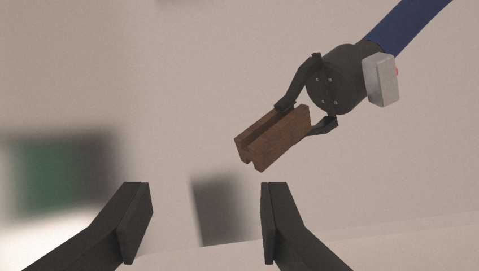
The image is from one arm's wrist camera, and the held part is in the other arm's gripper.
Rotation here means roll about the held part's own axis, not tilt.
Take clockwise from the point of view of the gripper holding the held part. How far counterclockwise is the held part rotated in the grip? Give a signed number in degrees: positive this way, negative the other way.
10
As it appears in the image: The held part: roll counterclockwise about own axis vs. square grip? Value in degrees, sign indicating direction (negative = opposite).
-10
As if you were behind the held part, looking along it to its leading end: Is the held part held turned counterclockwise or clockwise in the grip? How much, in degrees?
counterclockwise, 10 degrees
